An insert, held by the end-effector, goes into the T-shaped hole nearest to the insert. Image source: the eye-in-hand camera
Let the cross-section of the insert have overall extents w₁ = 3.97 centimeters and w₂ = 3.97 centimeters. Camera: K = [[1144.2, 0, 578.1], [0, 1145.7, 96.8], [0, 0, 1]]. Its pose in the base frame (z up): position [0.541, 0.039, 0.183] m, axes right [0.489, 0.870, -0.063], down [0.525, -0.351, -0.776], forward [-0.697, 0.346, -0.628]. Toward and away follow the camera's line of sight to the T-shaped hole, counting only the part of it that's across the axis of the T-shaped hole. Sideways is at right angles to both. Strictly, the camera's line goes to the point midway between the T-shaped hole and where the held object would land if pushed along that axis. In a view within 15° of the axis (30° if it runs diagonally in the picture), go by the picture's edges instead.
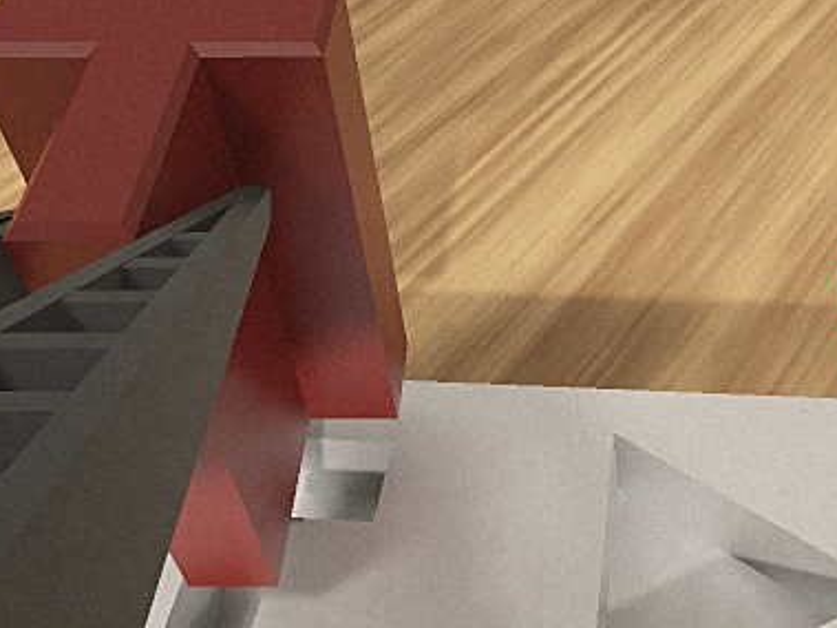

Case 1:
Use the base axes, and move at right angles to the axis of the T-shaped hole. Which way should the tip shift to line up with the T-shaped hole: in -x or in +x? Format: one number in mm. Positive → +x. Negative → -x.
+5
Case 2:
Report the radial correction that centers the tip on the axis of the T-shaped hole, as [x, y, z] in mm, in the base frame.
[5.1, -8.6, 0.0]
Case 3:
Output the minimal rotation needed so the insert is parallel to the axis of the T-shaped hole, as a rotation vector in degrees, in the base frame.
[1, -5, 0]
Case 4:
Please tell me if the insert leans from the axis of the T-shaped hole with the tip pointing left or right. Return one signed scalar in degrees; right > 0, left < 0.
-1
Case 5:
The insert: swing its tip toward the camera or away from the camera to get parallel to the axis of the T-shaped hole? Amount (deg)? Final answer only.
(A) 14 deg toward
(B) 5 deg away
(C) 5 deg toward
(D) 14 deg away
C
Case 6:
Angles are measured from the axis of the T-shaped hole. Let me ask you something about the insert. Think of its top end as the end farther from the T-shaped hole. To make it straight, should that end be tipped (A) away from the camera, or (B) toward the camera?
A
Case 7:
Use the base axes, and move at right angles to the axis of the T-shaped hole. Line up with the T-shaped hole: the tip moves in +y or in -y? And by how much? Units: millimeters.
-y, 9 mm
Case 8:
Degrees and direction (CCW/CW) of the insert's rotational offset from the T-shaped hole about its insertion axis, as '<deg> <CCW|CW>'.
5 CCW
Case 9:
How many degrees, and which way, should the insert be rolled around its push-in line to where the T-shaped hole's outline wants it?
5° clockwise.
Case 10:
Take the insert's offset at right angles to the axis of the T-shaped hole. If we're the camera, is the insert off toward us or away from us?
away from us
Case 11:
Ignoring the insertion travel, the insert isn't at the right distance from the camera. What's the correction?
Bring it closer to the camera.
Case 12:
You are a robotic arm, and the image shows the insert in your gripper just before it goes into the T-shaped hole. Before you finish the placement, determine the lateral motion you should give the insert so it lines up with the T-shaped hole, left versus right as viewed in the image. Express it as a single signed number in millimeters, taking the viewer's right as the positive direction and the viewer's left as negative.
-9 mm
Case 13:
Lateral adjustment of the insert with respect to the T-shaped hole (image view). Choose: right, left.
Left
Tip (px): [263, 460]
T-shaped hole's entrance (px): [235, 550]
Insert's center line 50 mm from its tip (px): [185, 249]
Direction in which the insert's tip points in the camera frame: [0.00, 0.73, 0.69]
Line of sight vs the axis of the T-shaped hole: 35 deg
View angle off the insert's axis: 32 deg
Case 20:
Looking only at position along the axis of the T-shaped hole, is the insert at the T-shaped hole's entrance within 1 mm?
No
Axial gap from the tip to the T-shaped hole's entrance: 10 mm
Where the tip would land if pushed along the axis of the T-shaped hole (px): [279, 498]
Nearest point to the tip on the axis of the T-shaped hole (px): [217, 513]
